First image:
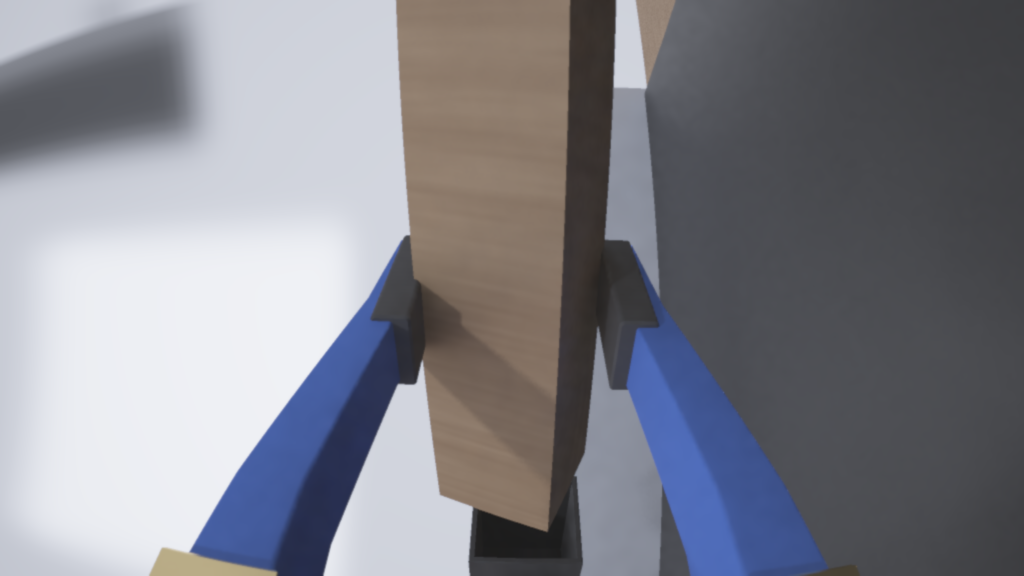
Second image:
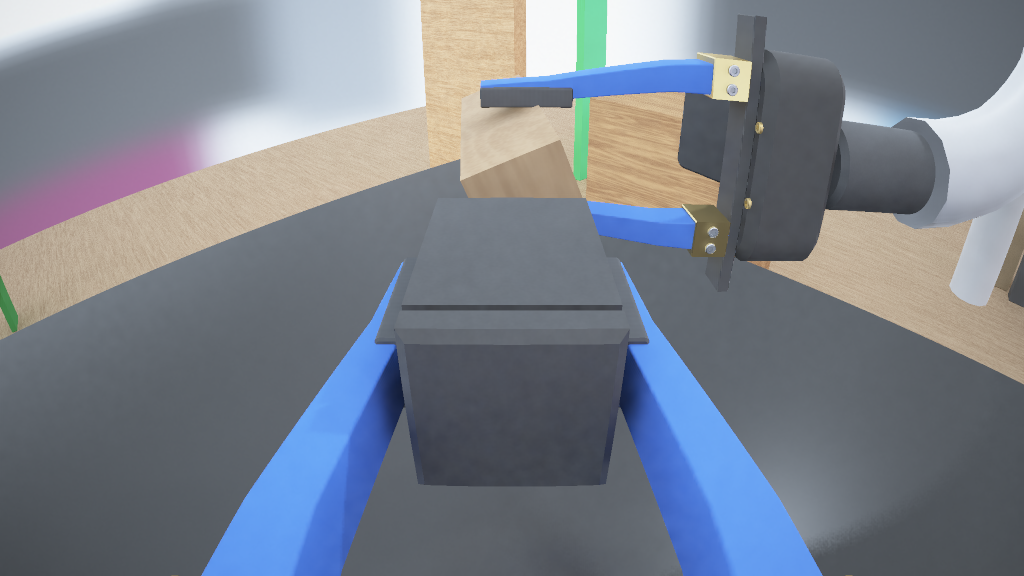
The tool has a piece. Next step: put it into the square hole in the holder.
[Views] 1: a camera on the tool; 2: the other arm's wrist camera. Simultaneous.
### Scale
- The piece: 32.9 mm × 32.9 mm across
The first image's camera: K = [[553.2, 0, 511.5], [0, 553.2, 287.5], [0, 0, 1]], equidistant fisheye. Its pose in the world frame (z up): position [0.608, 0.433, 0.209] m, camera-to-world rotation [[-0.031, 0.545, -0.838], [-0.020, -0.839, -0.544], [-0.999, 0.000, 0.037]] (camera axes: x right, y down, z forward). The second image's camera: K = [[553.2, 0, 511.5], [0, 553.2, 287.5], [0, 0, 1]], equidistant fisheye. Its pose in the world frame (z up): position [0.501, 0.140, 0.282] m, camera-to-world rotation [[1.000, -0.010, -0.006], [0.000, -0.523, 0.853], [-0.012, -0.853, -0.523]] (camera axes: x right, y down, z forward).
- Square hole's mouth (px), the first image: (526, 516)
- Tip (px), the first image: (515, 474)
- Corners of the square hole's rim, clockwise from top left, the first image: (479, 477), (572, 479), (577, 558), (474, 556)
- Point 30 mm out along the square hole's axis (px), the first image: (529, 463)
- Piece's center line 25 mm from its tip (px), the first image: (515, 411)
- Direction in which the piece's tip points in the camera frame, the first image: [0.00, 0.88, 0.47]
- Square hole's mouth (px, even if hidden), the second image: (512, 263)
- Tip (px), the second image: (529, 205)
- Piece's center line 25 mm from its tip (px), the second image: (521, 179)
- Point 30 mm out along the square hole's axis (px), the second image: (512, 220)
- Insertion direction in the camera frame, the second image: [0.00, 0.49, -0.87]
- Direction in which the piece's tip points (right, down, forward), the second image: [0.08, 0.51, -0.86]
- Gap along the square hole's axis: 31.7 mm
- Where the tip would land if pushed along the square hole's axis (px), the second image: (533, 248)
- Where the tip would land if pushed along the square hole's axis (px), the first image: (513, 529)

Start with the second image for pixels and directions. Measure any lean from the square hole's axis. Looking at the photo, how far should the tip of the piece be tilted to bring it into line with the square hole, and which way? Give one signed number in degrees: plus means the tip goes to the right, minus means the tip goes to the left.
-5°

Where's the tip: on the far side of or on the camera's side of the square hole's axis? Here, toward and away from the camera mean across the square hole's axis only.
Camera's side

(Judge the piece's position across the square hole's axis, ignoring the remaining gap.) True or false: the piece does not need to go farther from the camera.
False

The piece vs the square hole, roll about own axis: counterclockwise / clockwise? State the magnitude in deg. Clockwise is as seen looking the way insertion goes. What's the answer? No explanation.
Clockwise, 22°

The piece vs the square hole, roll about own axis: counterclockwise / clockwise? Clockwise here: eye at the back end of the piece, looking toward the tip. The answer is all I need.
Clockwise

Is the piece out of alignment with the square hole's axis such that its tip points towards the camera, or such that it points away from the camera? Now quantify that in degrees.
Away, 1°

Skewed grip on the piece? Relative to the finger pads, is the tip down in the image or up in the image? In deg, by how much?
Down, 1°

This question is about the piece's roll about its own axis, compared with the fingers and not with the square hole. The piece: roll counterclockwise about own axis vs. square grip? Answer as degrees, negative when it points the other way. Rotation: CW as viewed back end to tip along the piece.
-22
